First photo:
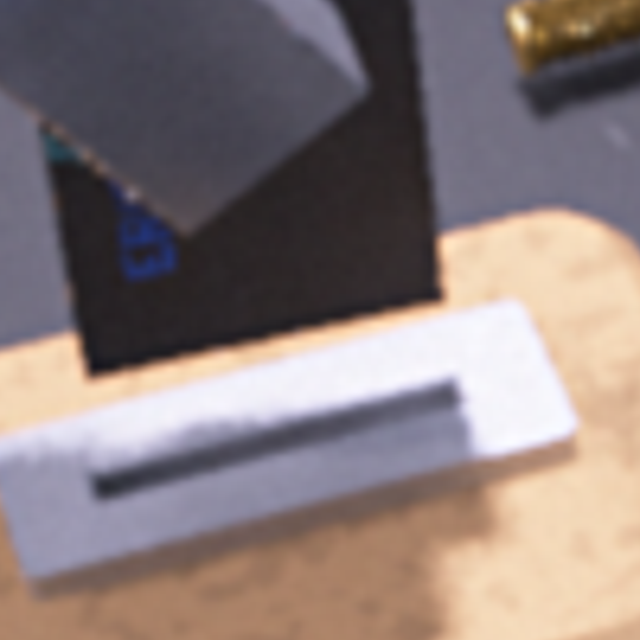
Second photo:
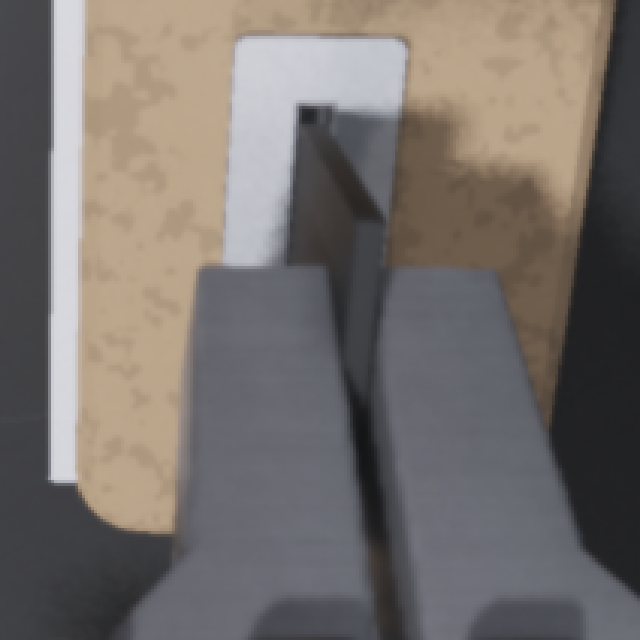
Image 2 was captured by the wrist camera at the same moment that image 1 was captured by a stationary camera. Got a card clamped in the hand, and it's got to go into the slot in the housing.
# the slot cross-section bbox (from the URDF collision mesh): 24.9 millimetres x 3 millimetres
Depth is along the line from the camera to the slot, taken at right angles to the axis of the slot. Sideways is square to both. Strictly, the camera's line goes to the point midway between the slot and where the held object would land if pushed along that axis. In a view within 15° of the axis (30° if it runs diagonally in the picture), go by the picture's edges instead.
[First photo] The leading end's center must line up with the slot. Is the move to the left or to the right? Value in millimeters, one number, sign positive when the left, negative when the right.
0.4
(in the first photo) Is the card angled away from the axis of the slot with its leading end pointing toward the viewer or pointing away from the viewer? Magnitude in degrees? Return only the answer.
0°
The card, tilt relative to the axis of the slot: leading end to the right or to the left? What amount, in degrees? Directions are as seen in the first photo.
3° left
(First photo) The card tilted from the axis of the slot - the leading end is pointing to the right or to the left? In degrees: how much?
3° left
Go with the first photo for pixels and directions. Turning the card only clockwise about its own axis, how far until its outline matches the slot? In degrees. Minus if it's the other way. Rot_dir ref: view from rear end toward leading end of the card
-1
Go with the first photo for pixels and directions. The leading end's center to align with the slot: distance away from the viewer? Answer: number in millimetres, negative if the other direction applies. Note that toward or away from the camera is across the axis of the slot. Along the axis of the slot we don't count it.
-1.3
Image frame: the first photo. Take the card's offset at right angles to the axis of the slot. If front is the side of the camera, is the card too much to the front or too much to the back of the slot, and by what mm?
Too much to the back, 1.3 mm.
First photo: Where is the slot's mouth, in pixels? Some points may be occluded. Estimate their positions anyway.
[278, 436]
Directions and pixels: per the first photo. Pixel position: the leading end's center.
[265, 336]
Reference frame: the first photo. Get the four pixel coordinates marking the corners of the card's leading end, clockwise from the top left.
[80, 366], [440, 288], [448, 306], [86, 385]
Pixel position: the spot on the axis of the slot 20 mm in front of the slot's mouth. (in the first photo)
[229, 193]
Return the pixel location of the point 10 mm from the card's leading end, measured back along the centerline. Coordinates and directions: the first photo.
[247, 212]
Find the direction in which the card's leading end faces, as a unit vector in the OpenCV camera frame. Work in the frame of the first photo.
[0.02, 0.76, 0.64]
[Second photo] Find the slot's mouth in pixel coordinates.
[305, 239]
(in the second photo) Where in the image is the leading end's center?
[301, 259]
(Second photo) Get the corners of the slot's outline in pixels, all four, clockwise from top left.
[299, 105], [333, 106], [311, 364], [280, 363]
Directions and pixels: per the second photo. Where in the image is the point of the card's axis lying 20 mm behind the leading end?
[331, 331]
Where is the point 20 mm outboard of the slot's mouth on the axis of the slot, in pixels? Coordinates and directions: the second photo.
[333, 316]
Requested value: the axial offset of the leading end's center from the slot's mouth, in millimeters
7.3
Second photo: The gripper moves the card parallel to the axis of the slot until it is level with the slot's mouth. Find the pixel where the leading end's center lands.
[292, 233]
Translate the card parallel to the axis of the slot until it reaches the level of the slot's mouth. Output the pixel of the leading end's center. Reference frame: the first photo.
[282, 422]
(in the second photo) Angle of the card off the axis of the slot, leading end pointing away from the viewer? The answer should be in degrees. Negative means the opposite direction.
2
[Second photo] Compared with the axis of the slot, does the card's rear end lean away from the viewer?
No
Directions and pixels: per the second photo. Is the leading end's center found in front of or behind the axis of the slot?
In front
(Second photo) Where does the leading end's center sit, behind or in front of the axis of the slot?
In front
